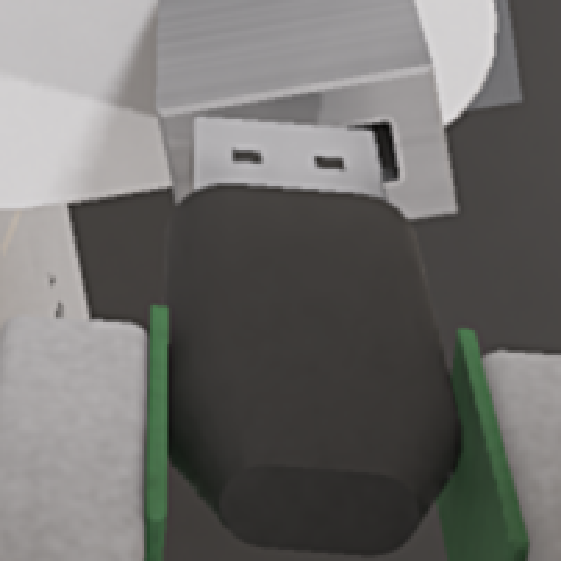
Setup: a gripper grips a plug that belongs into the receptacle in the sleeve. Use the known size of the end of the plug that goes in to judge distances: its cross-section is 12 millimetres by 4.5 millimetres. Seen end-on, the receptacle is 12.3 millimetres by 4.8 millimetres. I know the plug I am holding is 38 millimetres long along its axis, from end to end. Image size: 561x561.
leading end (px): [280, 152]
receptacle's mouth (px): [308, 164]
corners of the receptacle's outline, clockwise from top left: [214, 148], [391, 119], [401, 180], [226, 208]
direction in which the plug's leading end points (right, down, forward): [0.05, -0.29, 0.96]
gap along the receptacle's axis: 3.5 mm
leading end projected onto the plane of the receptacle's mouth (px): [277, 127]

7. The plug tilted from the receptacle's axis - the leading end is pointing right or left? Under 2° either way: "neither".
neither

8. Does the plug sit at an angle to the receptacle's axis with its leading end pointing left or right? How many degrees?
0°

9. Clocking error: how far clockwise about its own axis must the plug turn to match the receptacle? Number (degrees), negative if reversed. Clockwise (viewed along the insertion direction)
-15

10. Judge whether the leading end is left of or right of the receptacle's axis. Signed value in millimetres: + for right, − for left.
-1.8

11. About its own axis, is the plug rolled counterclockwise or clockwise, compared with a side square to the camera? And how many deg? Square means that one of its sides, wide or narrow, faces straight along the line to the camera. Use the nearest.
11° clockwise

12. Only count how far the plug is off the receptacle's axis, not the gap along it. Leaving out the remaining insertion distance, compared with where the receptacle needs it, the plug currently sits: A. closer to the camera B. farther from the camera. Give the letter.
A

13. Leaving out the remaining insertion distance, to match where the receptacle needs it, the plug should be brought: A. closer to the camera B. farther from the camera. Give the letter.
B

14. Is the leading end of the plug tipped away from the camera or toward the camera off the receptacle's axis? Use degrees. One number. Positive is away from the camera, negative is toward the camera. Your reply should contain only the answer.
3

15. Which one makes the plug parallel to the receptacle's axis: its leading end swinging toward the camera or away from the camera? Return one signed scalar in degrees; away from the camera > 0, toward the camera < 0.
-3
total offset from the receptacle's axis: 3.6 mm
